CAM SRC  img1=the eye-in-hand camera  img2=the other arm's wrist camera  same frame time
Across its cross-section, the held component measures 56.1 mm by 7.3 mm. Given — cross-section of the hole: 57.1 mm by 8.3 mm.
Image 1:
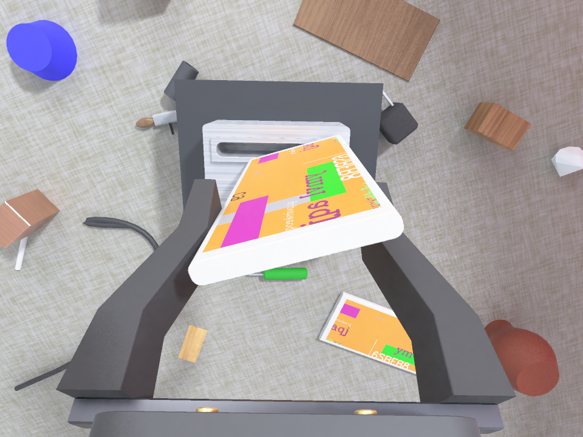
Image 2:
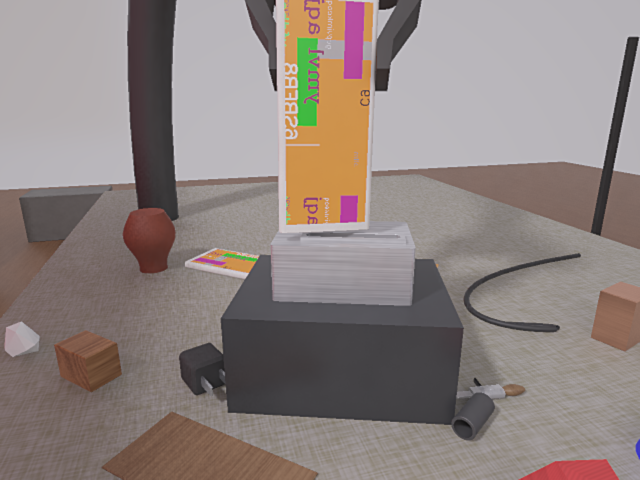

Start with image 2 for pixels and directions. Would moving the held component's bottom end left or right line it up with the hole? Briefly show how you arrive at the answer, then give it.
Tip at [324, 230], hole at [353, 235]
Gap along the axis ≈ 2.7 mm
Pushed straight in, it lands at [324, 234]
Its miss has a component of 28.2 px left
Scale that way ≈ 1.63 px/mm
Offset = 28.2 / 1.63 = 17.3 mm
Final answer: Right
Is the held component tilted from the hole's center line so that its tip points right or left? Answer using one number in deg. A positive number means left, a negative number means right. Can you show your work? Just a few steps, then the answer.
Tip at [324, 230]
50 mm back along its center line: [326, 147]
If it were straight, that would be at [324, 147]
The difference has a component of 1.1 px right
At about 1.72 px/mm, that's 1.1 / 1.72 = 0.6 mm
Its rear end leans asin(0.6 / 50) = 1° that way, so its tip points left
Final answer: 1
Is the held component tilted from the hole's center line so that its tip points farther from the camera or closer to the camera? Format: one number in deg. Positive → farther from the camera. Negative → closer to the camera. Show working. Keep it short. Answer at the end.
If it were straight, the held component would be seen about 73° from end-on
It's seen about 76° from end-on
Its rear end leans 76 - 73 = 3° farther from the camera, so its tip points closer to the camera
Final answer: -3
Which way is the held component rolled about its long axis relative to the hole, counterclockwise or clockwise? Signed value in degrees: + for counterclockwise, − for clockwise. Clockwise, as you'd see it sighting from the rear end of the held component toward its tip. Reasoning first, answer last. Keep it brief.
Across its tip, its midline runs from [279, 232] to [368, 228]
Matched to the hole, that would run from [279, 228] to [370, 231]
So it's rolled about 17° counterclockwise
Final answer: 17
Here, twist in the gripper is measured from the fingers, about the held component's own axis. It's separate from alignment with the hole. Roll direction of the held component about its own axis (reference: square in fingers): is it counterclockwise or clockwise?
Counterclockwise
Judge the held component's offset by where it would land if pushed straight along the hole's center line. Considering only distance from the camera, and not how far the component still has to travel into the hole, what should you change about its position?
Move it closer to the camera
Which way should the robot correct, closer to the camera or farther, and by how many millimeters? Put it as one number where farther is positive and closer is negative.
-1.5 mm
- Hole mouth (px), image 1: [265, 150]
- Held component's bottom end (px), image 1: [295, 153]
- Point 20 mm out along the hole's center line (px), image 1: [263, 155]
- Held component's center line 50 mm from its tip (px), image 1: [294, 173]
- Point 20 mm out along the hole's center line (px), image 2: [353, 203]
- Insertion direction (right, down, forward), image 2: [0.00, 0.95, 0.31]
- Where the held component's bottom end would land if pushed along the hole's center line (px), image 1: [295, 152]
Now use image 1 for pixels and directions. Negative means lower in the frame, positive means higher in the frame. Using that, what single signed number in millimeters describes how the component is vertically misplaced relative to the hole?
-1.1 mm
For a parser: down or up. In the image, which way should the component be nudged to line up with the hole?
up
